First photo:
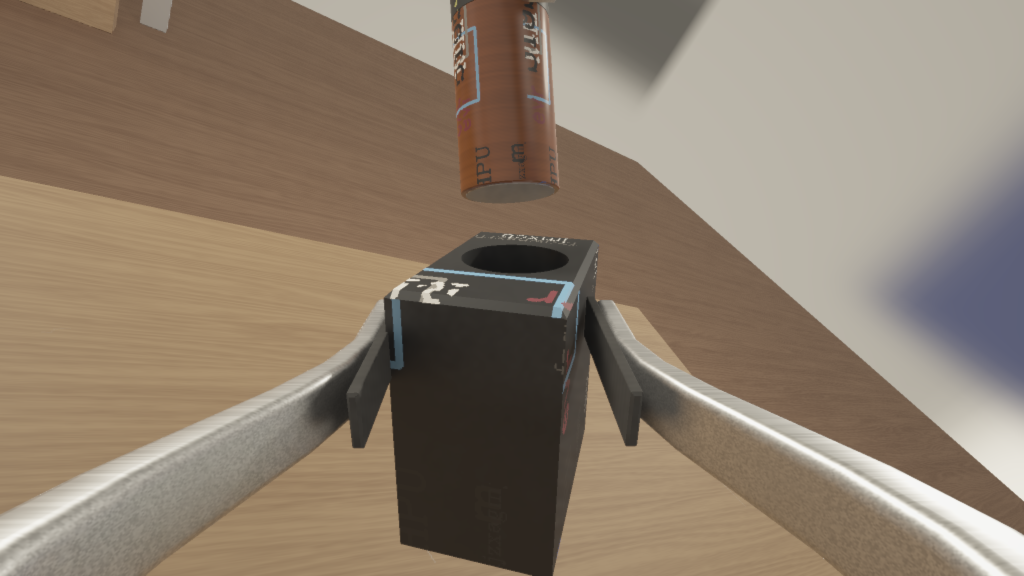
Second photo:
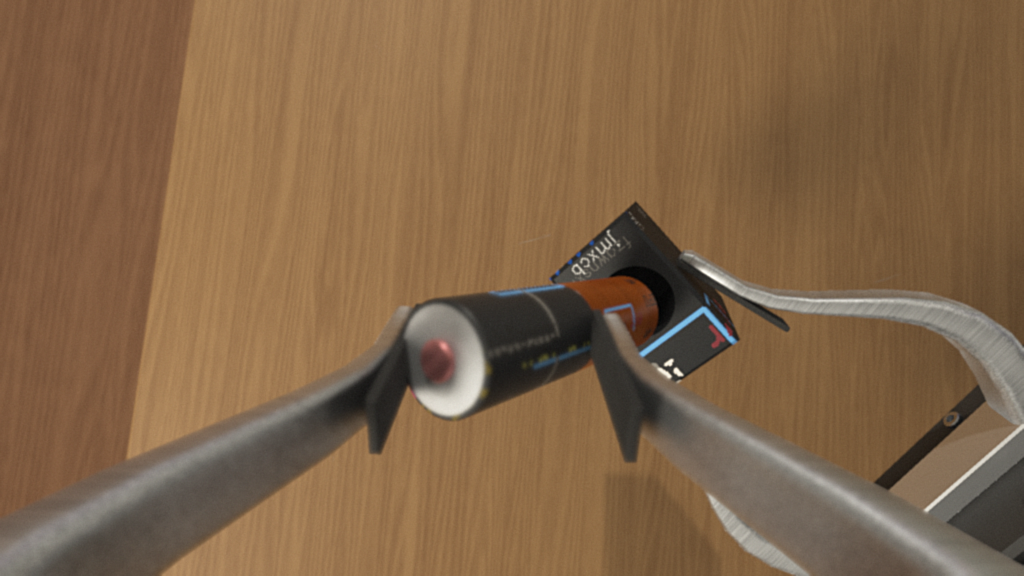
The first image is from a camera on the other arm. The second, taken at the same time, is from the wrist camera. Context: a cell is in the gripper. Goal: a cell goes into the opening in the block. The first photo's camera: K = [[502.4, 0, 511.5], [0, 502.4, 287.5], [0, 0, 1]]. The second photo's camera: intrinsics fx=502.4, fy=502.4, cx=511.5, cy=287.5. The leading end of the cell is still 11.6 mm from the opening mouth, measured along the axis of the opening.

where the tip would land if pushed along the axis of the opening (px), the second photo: (626, 301)
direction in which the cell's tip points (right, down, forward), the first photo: [0.06, 1.00, -0.03]
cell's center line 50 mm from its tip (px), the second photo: (502, 343)
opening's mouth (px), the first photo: (515, 257)
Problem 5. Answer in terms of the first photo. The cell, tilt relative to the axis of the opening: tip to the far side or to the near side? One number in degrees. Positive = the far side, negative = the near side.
-20
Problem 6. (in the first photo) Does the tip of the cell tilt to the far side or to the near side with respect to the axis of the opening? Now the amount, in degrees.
near side, 20°
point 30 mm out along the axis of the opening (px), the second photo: (627, 337)
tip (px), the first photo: (510, 194)
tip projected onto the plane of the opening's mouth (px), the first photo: (509, 254)
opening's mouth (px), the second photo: (635, 302)
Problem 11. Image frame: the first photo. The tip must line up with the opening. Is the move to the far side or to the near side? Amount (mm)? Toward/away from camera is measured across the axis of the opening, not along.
near side, 2 mm
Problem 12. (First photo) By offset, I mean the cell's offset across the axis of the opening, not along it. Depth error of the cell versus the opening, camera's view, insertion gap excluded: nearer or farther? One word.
farther
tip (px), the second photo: (623, 312)
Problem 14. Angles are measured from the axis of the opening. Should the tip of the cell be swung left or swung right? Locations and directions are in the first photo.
It should be swung left.
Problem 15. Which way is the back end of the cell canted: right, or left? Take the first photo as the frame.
It's canted left.
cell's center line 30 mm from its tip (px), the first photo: (500, 35)
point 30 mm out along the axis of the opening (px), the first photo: (518, 87)
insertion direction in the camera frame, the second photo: [0.29, -0.22, 0.93]
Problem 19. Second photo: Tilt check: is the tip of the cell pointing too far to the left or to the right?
right
